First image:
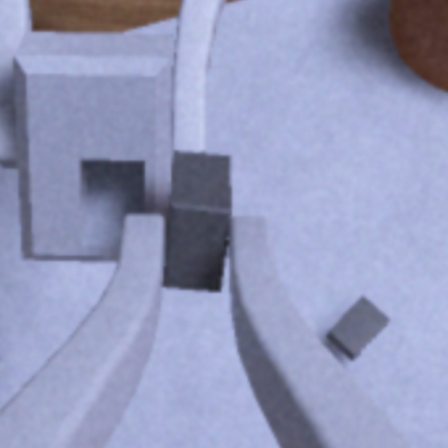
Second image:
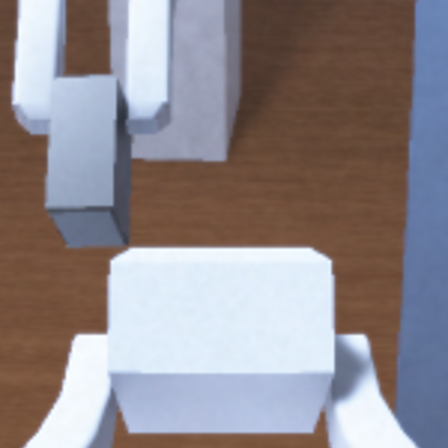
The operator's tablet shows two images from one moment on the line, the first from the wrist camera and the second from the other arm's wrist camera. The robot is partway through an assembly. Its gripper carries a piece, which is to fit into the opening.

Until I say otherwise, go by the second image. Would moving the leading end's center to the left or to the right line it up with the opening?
Right
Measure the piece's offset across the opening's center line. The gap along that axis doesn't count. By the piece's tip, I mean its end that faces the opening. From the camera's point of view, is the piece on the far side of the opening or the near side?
The near side
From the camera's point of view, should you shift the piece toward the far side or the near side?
The far side
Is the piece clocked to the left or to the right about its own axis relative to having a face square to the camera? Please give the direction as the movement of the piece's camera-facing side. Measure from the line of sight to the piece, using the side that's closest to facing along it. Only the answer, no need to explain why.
Left
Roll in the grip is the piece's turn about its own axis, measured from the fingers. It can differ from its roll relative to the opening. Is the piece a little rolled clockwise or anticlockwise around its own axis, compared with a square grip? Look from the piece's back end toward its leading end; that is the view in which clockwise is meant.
Clockwise
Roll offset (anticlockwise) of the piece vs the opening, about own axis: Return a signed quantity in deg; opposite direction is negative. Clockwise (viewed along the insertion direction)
-5
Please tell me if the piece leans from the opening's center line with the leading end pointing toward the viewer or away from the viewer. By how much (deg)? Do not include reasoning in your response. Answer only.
Toward, 1°
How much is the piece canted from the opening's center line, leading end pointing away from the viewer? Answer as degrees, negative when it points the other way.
-1
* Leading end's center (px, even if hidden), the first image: (197, 191)
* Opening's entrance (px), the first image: (112, 204)
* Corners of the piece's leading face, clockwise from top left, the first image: (177, 152), (226, 157), (217, 229), (169, 225)
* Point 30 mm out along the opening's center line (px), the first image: (98, 288)
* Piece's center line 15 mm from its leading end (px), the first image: (196, 234)
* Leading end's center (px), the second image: (88, 230)
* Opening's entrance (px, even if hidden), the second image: (195, 301)
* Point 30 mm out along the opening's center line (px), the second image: (197, 102)
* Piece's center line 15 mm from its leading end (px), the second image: (92, 129)
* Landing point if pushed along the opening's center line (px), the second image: (86, 288)
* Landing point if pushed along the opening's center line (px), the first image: (197, 171)
